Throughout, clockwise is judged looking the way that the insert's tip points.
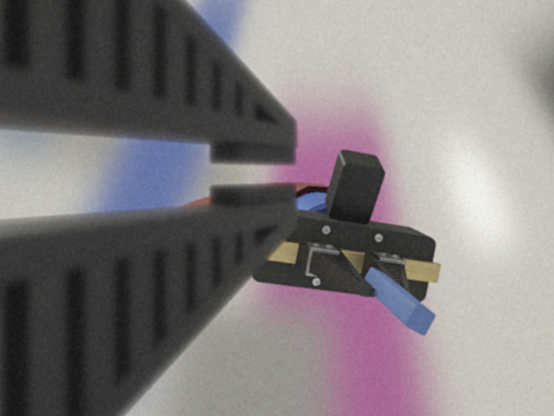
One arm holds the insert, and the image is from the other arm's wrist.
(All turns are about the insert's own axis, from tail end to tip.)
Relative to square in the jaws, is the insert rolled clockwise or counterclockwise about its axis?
counterclockwise
